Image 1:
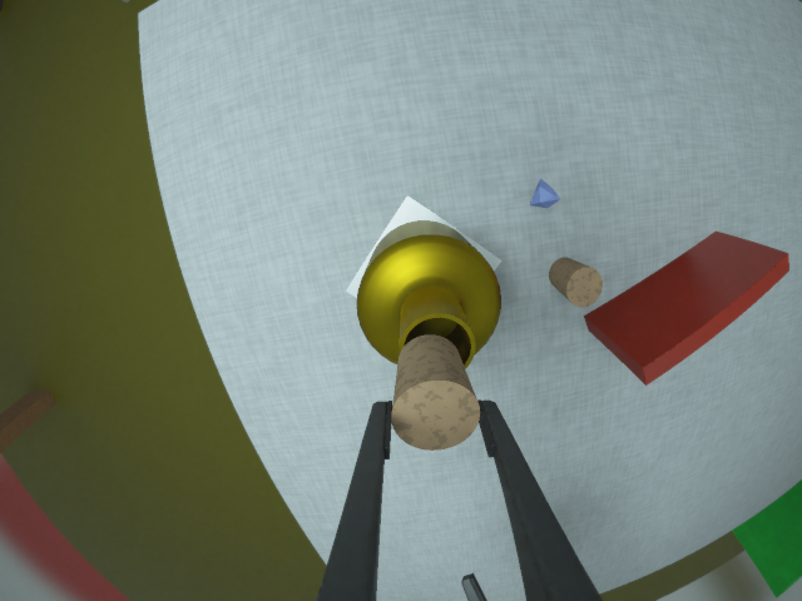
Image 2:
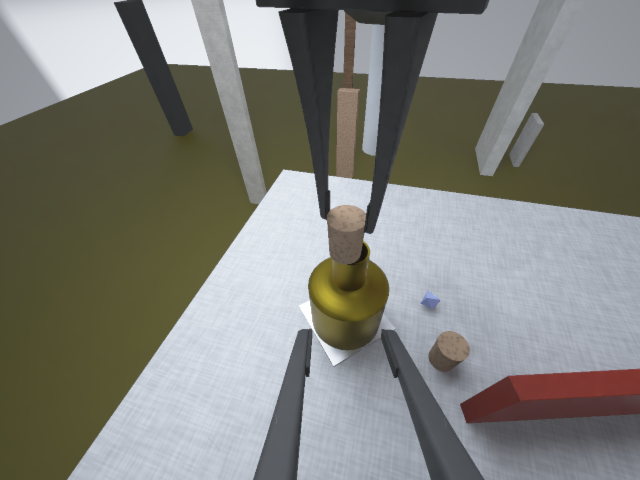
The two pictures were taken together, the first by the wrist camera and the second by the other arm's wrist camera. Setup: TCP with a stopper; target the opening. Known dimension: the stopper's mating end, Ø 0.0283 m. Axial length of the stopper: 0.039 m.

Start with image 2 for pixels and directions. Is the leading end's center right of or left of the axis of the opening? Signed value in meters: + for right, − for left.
-0.0053
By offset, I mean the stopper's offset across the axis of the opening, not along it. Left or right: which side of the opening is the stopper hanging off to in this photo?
left
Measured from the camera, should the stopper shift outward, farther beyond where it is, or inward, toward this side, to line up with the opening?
Outward
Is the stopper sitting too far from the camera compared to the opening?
No
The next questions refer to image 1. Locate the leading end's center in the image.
[429, 362]
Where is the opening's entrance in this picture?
[437, 349]
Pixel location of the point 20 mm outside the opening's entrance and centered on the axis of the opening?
[441, 372]
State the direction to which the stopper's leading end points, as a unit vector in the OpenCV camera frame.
[0.01, -0.32, 0.95]
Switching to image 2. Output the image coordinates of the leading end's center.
[344, 252]
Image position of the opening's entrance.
[351, 250]
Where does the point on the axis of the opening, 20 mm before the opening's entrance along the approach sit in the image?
[352, 234]
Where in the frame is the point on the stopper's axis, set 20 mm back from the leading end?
[345, 235]
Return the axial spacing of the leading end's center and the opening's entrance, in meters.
0.0019
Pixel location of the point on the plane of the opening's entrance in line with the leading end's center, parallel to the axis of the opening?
[344, 253]
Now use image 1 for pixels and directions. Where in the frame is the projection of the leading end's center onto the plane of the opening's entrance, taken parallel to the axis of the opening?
[429, 360]
